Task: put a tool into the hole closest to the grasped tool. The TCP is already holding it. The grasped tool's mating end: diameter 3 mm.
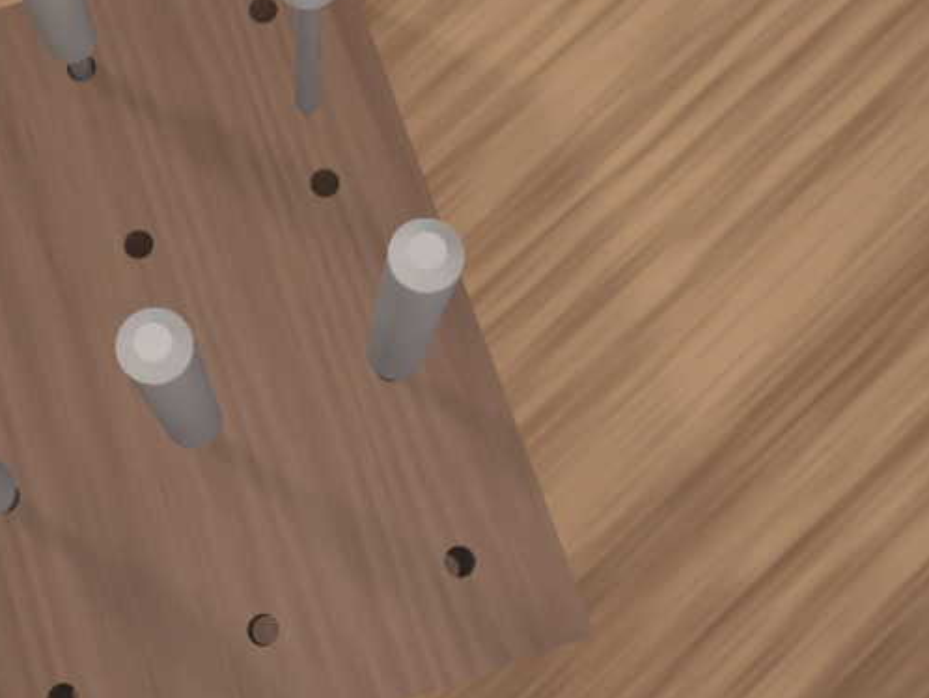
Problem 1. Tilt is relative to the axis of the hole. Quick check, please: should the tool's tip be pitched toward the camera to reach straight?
No
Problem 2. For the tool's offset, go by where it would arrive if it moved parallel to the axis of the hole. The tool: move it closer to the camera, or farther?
Closer
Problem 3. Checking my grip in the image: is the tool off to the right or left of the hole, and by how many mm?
Left, 2.6 mm
